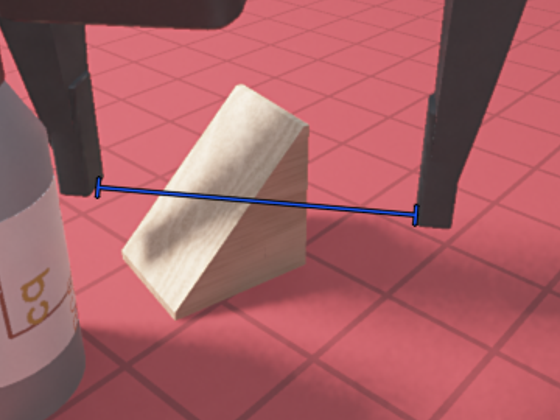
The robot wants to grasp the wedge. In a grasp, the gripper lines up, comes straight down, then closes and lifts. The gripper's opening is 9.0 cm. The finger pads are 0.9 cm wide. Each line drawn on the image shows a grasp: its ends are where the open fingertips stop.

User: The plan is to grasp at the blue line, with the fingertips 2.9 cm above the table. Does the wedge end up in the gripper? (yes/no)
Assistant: no
